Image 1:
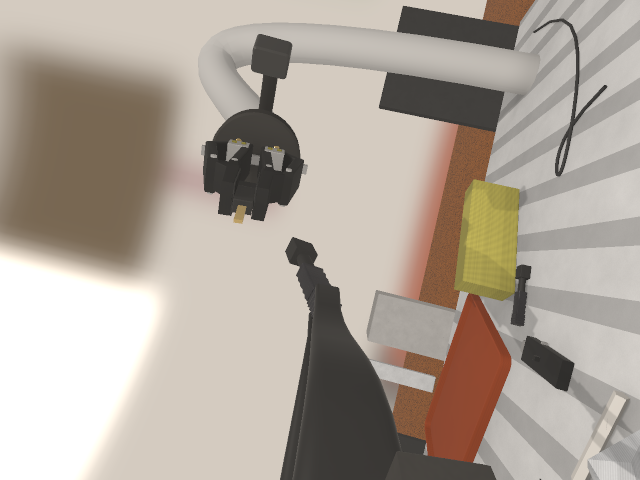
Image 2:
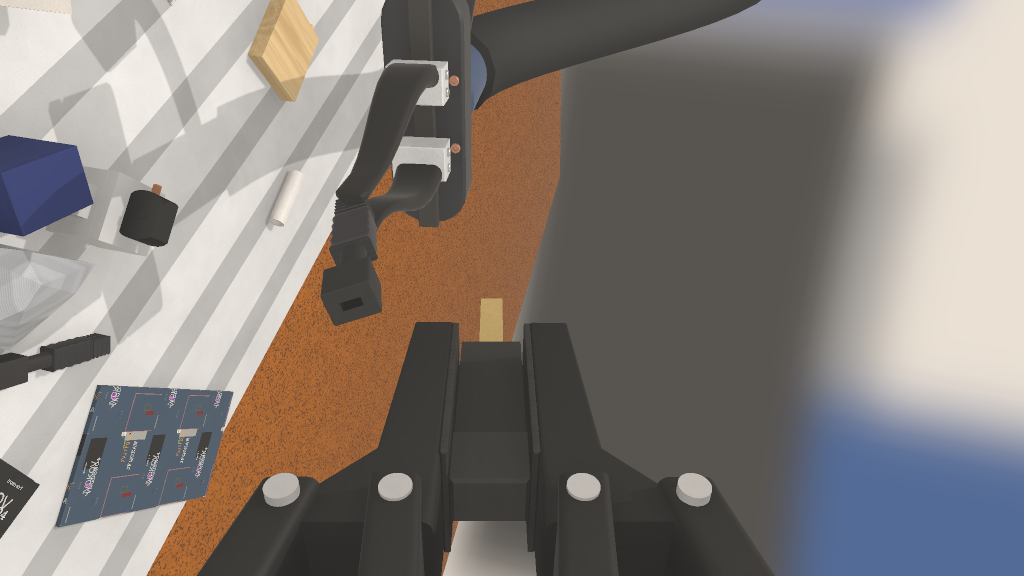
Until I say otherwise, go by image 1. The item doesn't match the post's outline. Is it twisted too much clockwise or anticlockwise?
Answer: clockwise
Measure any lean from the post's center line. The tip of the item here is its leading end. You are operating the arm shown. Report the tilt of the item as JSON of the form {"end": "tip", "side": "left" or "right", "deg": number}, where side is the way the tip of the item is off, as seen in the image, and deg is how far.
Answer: {"end": "tip", "side": "left", "deg": 10}
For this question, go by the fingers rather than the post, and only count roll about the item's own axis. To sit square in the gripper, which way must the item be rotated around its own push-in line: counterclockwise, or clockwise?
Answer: It must be rotated counterclockwise, by 15 degrees.
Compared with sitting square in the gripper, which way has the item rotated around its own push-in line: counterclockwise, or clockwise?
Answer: It has rotated clockwise, by 15 degrees.
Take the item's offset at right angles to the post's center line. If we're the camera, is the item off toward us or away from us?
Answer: away from us
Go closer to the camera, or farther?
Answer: Closer.
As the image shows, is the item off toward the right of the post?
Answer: Yes
